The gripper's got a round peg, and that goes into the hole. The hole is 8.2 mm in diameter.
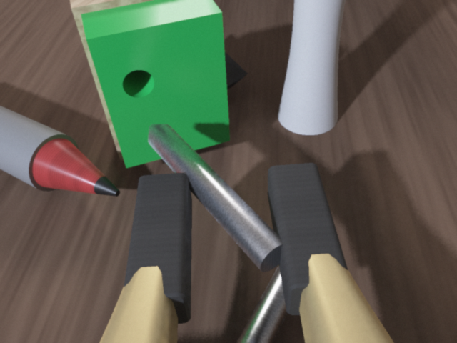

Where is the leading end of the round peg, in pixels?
(152, 127)

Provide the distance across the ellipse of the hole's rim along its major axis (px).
32

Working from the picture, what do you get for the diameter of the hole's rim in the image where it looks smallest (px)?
27

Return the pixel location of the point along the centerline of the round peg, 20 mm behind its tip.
(193, 171)

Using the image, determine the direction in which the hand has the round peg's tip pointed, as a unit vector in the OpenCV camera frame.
[-0.58, -0.57, 0.59]

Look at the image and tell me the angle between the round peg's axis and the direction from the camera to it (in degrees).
42.6

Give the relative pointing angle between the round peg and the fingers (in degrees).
32.2

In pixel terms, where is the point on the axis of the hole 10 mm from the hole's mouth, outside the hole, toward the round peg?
(145, 105)

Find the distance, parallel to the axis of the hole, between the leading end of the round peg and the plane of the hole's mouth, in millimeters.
9 mm

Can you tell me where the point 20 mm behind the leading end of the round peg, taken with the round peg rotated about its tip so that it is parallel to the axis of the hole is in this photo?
(170, 179)

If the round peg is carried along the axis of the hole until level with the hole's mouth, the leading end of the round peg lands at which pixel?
(146, 108)

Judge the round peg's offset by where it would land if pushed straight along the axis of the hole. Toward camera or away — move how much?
8 mm toward the camera.

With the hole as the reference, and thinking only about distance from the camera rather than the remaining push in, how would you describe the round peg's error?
Further from the camera than the target

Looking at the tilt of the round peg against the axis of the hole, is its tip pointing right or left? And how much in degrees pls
16.4 deg left
